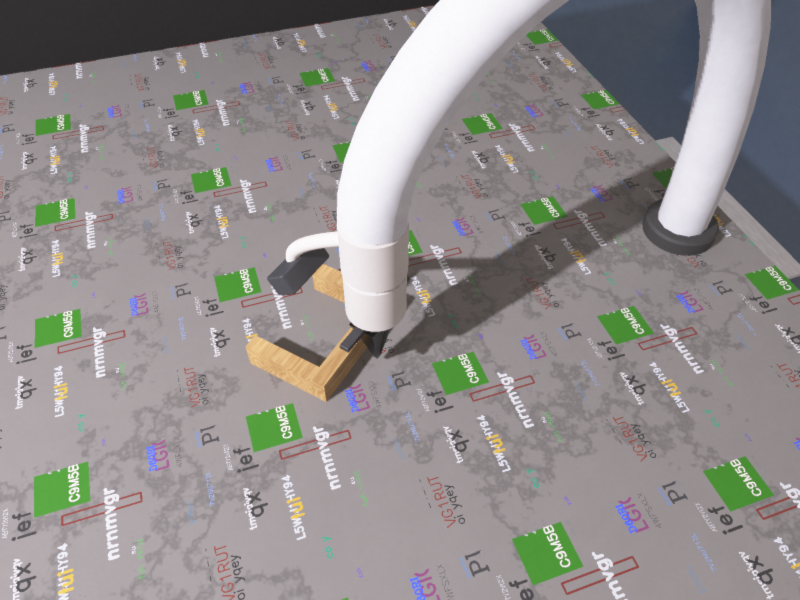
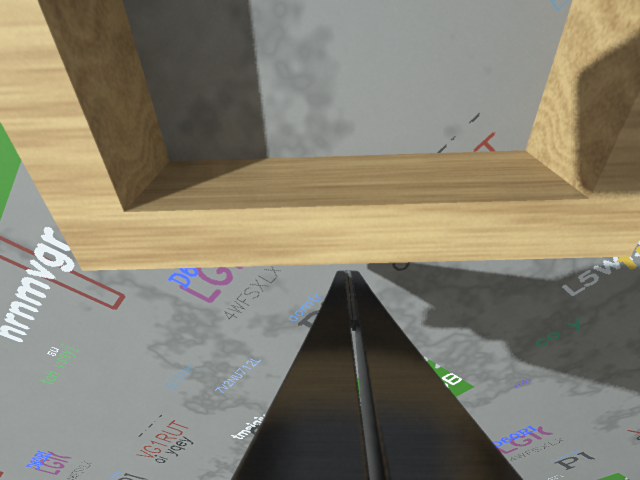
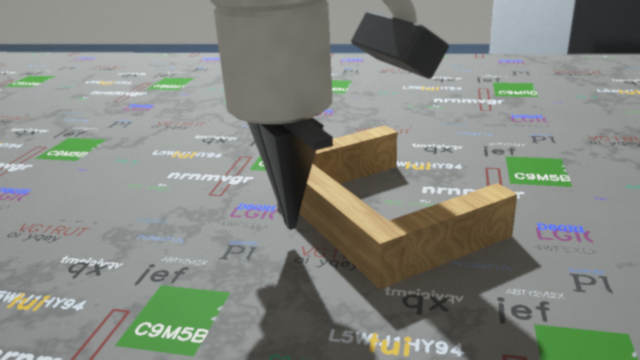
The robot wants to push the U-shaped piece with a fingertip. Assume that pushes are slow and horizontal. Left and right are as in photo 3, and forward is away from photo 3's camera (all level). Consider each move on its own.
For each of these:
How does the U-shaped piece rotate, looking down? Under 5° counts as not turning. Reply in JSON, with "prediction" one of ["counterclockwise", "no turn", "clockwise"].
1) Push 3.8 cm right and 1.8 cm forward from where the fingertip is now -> {"prediction": "no turn"}
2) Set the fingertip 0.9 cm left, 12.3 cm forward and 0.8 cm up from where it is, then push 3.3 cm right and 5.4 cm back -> {"prediction": "no turn"}
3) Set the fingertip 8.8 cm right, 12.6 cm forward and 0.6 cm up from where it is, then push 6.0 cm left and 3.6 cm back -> {"prediction": "counterclockwise"}
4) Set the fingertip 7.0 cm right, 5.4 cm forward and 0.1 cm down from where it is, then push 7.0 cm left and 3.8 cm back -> {"prediction": "counterclockwise"}
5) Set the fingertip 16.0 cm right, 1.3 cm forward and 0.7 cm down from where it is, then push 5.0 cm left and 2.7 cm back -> {"prediction": "clockwise"}
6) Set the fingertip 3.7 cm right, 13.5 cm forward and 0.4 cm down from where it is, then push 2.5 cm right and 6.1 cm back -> {"prediction": "clockwise"}
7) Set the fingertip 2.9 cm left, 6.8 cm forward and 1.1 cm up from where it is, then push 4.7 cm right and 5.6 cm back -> {"prediction": "no turn"}
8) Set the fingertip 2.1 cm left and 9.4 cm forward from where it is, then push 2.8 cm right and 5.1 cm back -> {"prediction": "counterclockwise"}
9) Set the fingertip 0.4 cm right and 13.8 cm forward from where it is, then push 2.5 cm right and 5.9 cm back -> {"prediction": "no turn"}
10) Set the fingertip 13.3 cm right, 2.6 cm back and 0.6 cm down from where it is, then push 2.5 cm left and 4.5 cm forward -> {"prediction": "counterclockwise"}
